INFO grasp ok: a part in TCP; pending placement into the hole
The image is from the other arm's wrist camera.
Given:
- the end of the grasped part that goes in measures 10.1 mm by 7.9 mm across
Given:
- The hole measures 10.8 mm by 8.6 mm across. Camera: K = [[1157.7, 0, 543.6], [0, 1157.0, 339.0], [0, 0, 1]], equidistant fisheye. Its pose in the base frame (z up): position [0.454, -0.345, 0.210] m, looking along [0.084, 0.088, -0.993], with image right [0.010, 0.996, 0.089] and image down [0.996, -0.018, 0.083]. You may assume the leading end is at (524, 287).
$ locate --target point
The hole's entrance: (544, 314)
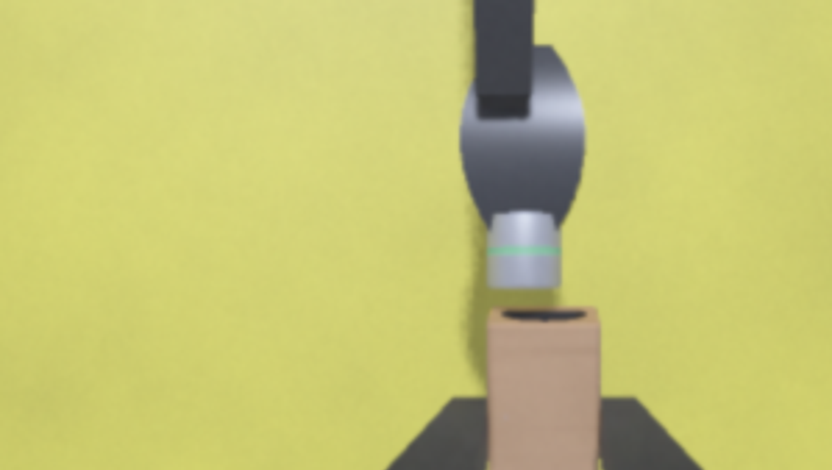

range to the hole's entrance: 15.5 cm
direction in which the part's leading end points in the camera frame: [0.00, 1.00, 0.03]
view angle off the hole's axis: 80°
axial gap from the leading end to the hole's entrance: 3.5 mm
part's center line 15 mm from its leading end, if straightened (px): (524, 175)
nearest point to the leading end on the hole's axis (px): (544, 288)
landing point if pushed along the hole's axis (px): (524, 313)
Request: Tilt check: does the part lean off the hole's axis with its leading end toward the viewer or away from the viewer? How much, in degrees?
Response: 10° toward
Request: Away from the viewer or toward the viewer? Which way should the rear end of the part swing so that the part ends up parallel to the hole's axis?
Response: toward
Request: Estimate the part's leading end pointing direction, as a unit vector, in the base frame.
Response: [1.00, -0.01, 0.06]
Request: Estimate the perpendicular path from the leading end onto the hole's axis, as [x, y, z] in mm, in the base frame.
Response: [0.0, 2.6, 0.4]
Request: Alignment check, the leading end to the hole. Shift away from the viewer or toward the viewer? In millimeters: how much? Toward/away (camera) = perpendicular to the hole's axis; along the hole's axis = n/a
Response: 0.2 mm toward
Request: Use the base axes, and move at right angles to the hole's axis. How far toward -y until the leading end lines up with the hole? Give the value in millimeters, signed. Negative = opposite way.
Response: -2.6
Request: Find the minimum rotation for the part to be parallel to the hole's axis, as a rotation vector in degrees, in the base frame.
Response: [0, 10, 1]
